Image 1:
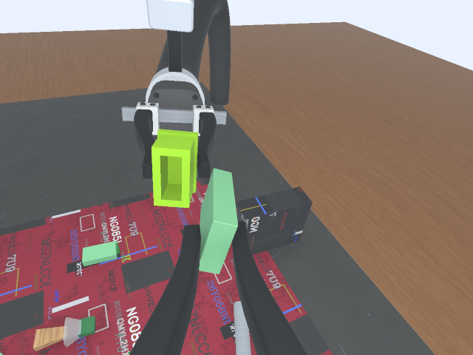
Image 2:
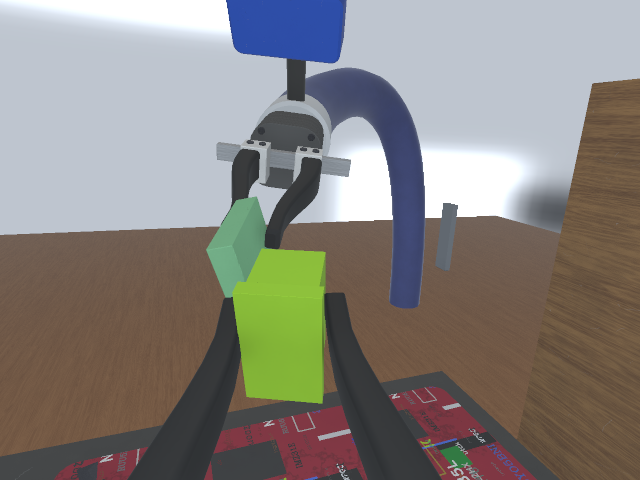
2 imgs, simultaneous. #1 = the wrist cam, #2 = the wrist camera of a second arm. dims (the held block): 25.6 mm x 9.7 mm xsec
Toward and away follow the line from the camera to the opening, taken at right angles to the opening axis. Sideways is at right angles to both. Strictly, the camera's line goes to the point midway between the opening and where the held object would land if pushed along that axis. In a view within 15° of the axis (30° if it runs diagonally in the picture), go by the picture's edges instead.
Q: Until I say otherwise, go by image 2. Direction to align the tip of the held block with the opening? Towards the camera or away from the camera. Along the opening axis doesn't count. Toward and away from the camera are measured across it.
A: towards

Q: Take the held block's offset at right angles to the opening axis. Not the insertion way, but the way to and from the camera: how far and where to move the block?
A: 10 mm closer to the camera

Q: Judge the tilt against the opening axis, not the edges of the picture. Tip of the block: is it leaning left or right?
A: Right.

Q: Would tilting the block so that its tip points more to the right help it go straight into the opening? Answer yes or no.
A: no

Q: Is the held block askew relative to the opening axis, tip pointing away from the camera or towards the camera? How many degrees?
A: 1° towards

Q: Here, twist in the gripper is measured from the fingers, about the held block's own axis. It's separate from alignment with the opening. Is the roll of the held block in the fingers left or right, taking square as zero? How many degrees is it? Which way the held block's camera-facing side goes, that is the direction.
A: 19° left

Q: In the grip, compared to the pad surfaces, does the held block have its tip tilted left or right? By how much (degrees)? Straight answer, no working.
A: 0°

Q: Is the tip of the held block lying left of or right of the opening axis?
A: left

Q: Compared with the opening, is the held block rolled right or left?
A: left
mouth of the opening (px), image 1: (171, 179)
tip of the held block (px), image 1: (215, 191)
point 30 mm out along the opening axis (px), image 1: (158, 209)
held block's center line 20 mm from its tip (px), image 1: (216, 212)
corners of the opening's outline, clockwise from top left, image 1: (160, 155), (181, 157), (181, 201), (161, 199)
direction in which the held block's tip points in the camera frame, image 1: [-0.07, -0.46, 0.88]
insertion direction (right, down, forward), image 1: [-0.01, -0.46, 0.89]
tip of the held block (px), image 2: (230, 278)
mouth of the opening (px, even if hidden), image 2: (295, 296)
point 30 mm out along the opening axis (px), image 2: (307, 251)
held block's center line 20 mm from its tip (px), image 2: (242, 250)
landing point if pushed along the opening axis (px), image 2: (222, 292)
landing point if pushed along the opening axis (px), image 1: (216, 183)
